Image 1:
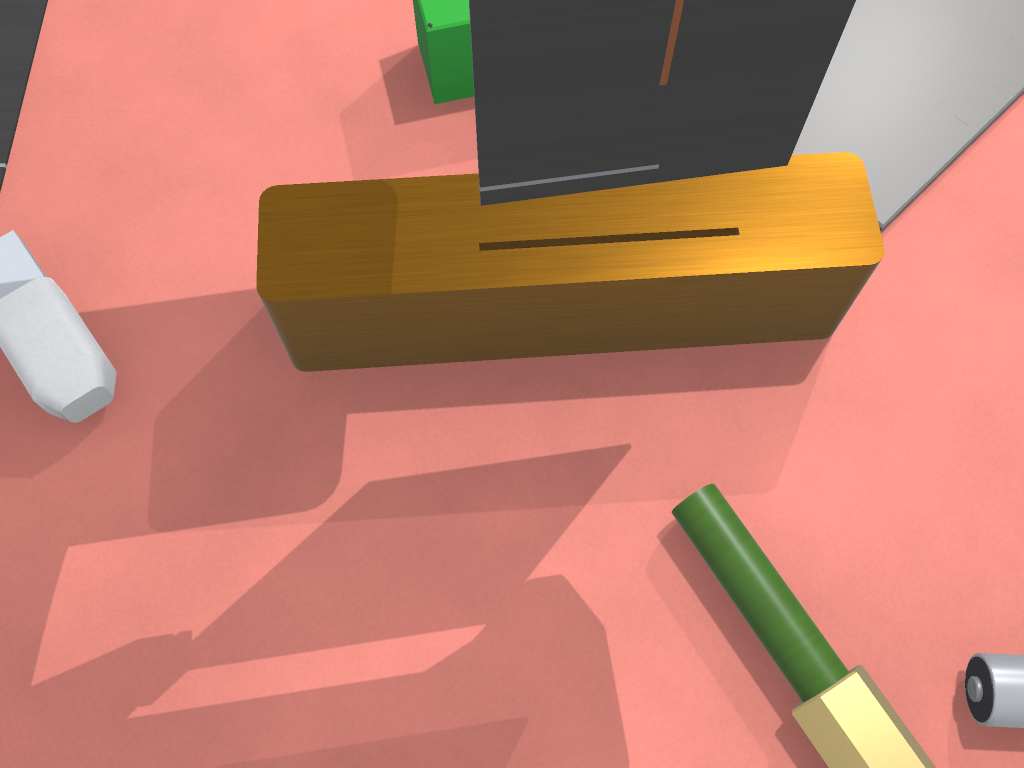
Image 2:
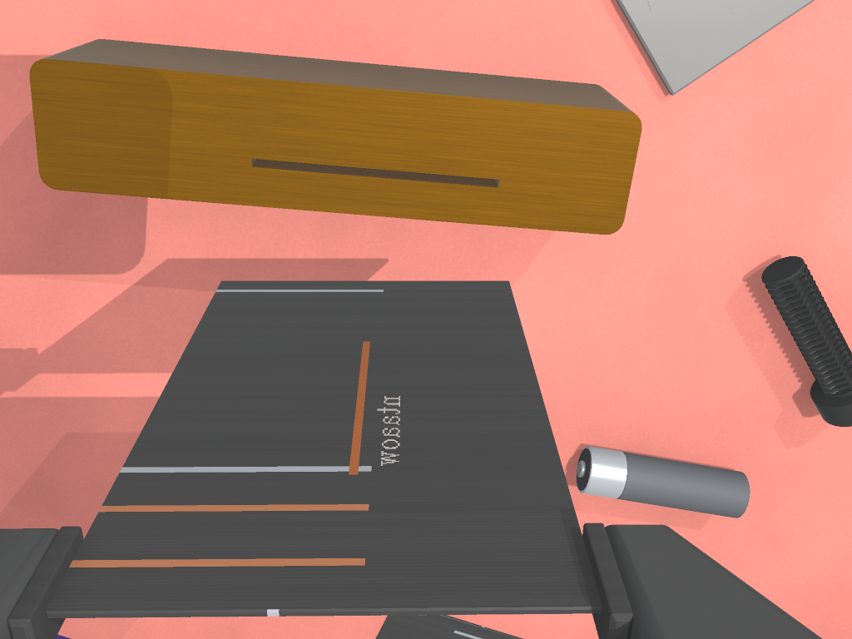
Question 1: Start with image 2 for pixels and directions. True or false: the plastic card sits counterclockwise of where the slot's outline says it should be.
True.

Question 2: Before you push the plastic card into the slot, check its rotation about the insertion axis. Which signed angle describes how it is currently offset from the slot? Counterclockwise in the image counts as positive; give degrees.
+5°

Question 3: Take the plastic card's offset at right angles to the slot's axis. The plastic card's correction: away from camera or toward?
Toward the camera.
